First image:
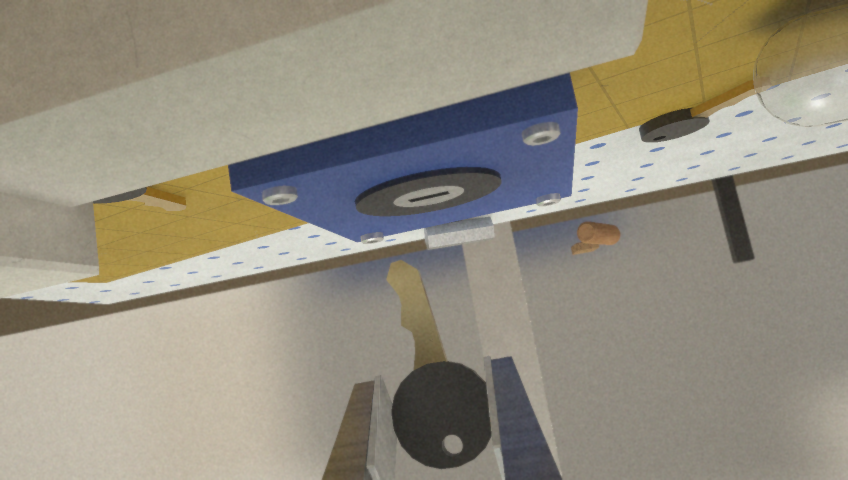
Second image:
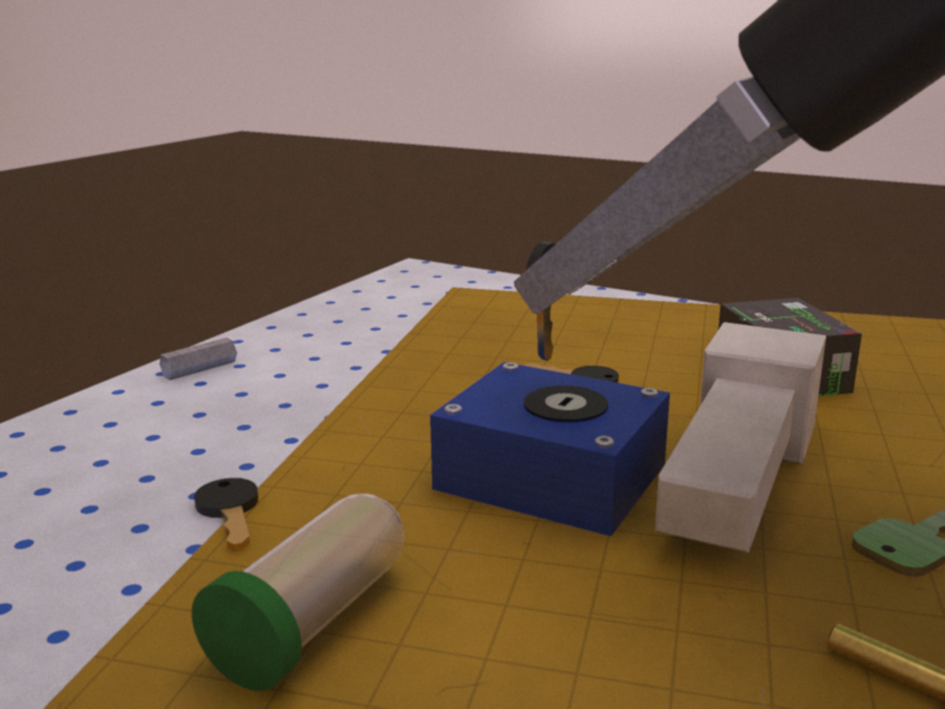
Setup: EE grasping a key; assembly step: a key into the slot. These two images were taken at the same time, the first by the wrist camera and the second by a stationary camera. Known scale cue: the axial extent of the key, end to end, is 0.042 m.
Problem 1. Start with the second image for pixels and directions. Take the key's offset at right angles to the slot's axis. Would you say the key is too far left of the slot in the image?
Yes
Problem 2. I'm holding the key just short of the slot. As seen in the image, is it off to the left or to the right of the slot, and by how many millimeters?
To the left, 6.8 mm
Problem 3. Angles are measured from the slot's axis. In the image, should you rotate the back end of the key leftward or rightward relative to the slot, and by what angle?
Rightward, 2°
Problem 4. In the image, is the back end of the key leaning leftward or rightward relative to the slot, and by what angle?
Leftward, 2°
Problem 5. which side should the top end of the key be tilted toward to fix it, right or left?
right
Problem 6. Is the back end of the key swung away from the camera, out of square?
No
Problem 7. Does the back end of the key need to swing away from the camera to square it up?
Yes
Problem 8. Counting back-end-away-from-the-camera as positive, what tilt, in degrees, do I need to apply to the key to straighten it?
7 degrees
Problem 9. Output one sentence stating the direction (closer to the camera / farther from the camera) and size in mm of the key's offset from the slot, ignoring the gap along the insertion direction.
The key is 14.9 mm farther from the camera.
